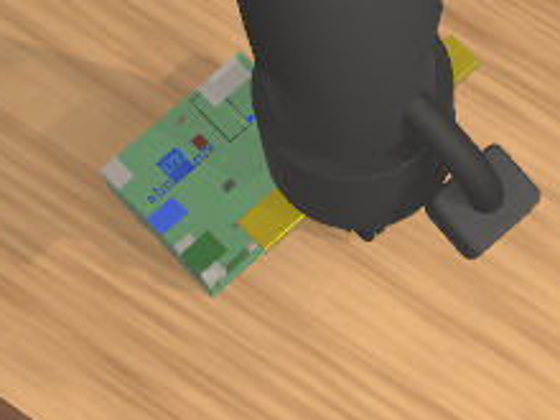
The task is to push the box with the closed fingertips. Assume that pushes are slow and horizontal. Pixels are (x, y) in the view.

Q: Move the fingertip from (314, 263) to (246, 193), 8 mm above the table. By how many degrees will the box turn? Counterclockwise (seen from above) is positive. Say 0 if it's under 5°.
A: 0
